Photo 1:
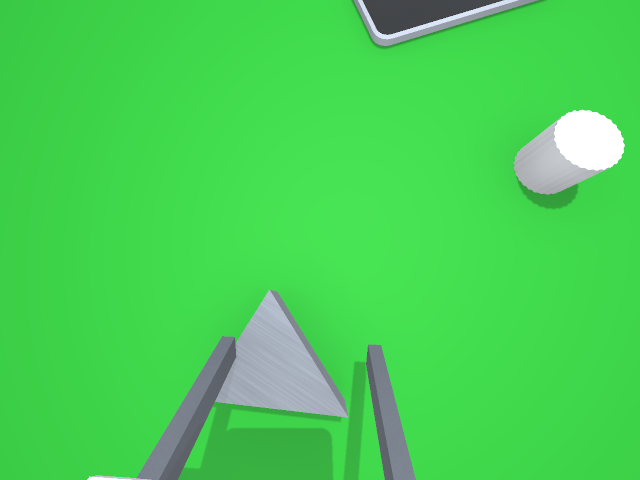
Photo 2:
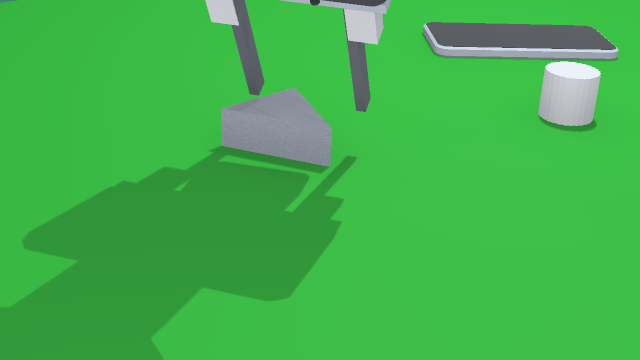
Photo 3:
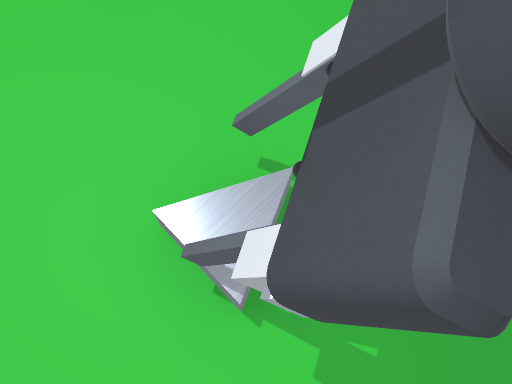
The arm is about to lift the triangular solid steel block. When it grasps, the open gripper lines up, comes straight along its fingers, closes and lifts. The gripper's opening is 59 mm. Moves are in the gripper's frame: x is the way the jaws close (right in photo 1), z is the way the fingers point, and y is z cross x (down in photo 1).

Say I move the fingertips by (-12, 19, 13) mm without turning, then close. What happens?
A finger hits the triangular solid steel block on the way in.
